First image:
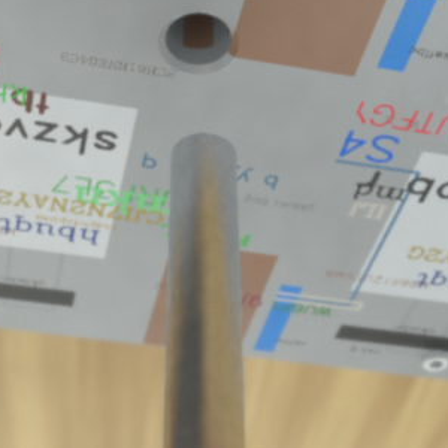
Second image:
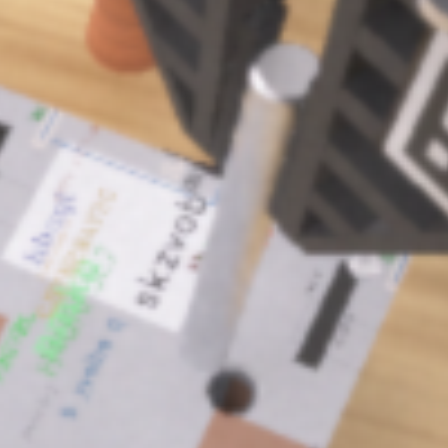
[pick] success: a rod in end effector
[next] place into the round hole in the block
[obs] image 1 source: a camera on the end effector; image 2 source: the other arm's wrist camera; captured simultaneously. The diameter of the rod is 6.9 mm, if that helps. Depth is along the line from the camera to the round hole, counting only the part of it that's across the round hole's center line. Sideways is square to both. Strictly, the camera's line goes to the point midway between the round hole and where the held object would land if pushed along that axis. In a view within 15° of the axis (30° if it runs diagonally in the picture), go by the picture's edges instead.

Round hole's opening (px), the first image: (198, 43)
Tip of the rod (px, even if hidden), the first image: (203, 153)
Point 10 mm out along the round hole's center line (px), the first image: (198, 107)
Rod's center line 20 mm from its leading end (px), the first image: (204, 309)
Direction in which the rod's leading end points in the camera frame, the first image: [0.00, -0.73, 0.68]
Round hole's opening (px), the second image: (233, 389)
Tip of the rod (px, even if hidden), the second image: (203, 350)
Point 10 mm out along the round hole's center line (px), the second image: (244, 358)
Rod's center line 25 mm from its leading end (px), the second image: (232, 254)
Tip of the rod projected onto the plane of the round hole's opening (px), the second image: (192, 384)
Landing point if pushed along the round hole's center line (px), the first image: (203, 83)
